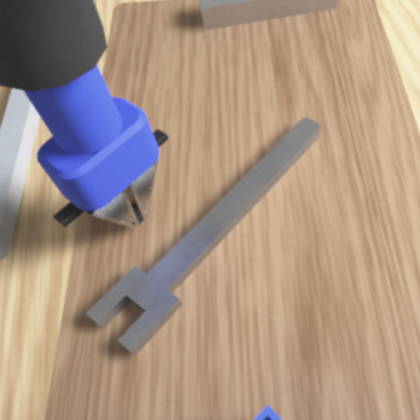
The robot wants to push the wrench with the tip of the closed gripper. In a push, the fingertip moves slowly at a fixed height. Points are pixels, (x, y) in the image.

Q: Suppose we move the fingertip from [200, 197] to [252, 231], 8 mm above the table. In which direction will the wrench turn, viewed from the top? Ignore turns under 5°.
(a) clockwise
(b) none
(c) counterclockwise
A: a
